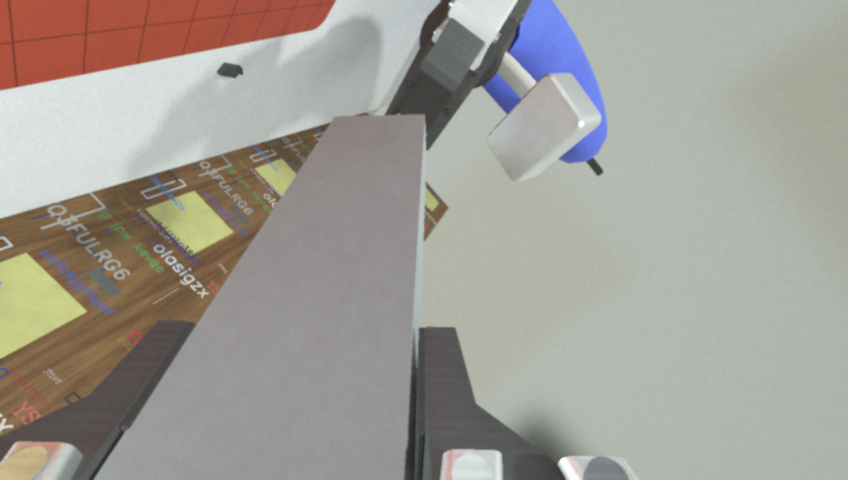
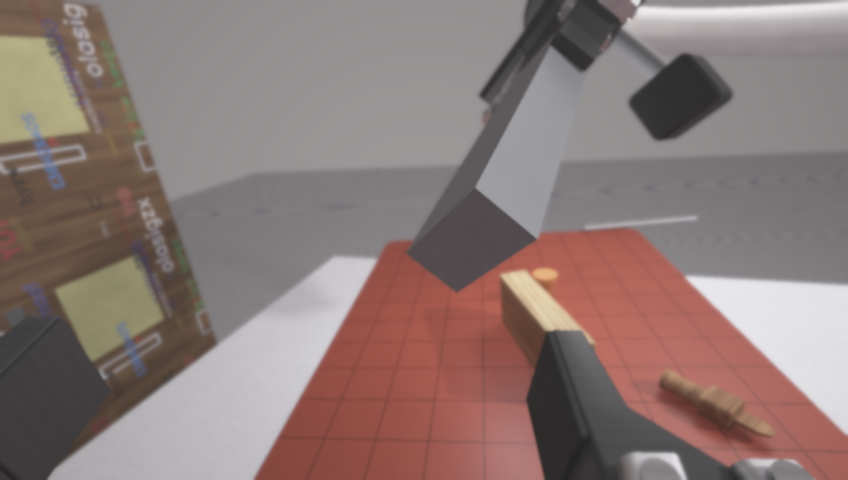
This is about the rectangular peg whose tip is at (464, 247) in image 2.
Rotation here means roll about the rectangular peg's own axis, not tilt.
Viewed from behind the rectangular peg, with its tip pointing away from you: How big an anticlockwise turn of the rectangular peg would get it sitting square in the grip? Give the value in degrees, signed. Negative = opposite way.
-4
